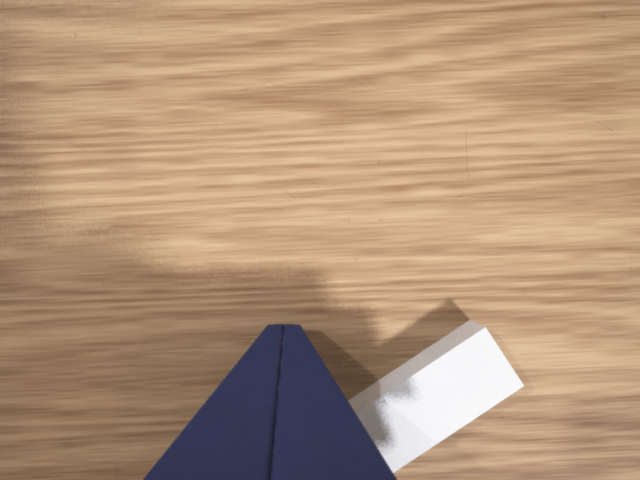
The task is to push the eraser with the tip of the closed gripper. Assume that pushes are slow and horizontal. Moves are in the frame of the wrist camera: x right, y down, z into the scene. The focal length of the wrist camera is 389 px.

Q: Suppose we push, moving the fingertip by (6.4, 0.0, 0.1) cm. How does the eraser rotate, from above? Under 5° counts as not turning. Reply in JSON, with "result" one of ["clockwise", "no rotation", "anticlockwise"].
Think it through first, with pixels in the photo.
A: The push goes from (284, 329) to (483, 329).
In the photo, it goes mostly right.
The center of mass is at (426, 397).
The push's line passes above the center of mass.
Pushing right, above the center of mass, turns it clockwise.
Answer: {"result": "clockwise"}

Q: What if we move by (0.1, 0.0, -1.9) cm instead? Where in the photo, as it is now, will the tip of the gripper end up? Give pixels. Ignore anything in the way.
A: (282, 344)
